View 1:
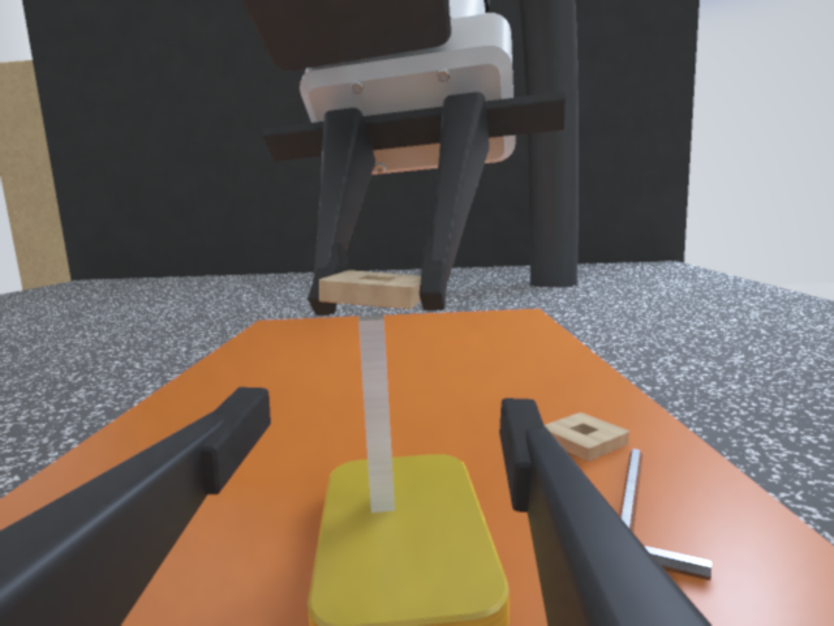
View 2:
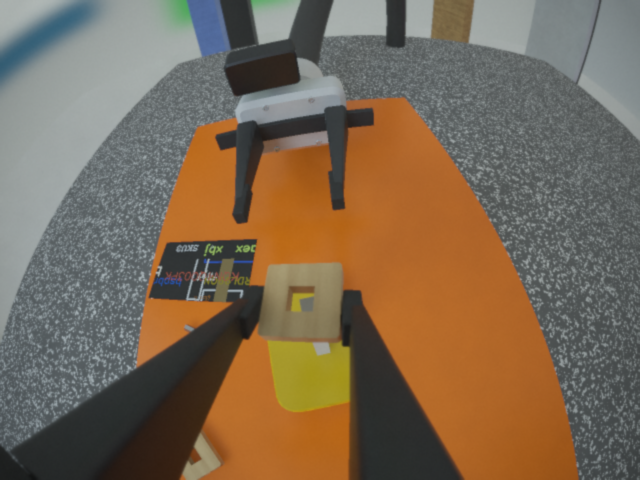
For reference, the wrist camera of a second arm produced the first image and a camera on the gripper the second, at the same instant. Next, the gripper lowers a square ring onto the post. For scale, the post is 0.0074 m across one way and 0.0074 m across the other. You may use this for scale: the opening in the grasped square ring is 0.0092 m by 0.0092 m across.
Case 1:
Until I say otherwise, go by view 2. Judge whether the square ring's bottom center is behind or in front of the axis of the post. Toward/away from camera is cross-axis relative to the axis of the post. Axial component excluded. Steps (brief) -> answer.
View 2: bottom at (304, 305), post at (310, 305)
View 1: bottom at (376, 298), post at (371, 317)
Let g be the gap along the axis, d the offset away from view 2's camera, and s the offset to the right in view 2
s ≈ -2.1 mm
In view 2 it looks 0.8 mm out along the axis: 0.41 g + 0.91 d + 0.02 s = 0.8
In view 1 it looks 5.9 mm out along the axis: 0.98 g - 0.2 d - 0.01 s = 5.9
Solving: g = 5.7 mm, d = -1.6 mm
Answer: In front

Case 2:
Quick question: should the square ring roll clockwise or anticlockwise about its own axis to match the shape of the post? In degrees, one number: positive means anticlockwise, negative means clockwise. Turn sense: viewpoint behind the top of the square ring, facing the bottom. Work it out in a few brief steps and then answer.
Across its bottom, its midline runs from (268, 304) to (342, 305)
Matched to the post, that would run from (268, 314) to (341, 295)
So it's rolled about 16° clockwise
Answer: +16

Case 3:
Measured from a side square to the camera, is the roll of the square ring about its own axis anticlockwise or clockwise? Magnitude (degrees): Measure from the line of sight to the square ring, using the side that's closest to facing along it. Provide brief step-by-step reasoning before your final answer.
Across its bottom, its midline runs from (268, 304) to (342, 305)
Square to the camera, that would run from (271, 324) to (337, 286)
So it's rolled about 33° clockwise
Answer: 33° clockwise

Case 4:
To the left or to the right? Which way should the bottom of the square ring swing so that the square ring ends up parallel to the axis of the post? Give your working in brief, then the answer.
Bottom at (304, 305)
10 mm back along its center line: (297, 293)
If it were straight, that would be at (300, 293)
The difference has a component of 2.9 px to the left
At about 3.09 px/mm, that's 2.9 / 3.09 = 0.9 mm
Its top leans asin(0.9 / 10) = 5° that way, so its bottom points to the right
Answer: Left
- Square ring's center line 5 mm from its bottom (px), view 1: (377, 281)
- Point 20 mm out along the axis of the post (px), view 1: (367, 251)
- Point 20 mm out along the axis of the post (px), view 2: (303, 280)
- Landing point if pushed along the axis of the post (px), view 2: (306, 311)
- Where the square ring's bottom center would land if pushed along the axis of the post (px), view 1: (377, 316)

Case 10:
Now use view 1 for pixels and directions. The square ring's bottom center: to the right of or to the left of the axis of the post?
Right
